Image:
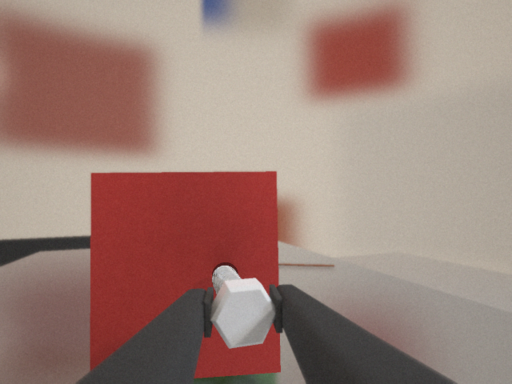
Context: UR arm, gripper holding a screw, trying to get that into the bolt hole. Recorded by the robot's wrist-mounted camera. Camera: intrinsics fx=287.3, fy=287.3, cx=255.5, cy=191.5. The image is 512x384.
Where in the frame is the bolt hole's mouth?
(225, 275)
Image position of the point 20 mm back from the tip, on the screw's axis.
(231, 291)
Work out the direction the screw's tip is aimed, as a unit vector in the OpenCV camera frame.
[-0.25, 0.03, 0.97]
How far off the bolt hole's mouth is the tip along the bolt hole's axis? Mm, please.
Hard to tell from nearly end-on: about 5 to 21 mm. A look from the side would settle it.
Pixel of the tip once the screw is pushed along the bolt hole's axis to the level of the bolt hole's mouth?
(224, 273)
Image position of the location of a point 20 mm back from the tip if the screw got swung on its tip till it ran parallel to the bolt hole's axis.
(223, 290)
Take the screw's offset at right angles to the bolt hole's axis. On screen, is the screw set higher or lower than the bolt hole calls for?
higher
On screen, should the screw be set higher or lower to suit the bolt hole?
lower
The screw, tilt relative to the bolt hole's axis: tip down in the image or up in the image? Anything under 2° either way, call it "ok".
ok
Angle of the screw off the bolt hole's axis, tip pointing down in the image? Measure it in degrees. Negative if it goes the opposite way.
-1
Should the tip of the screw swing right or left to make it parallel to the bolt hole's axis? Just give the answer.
right
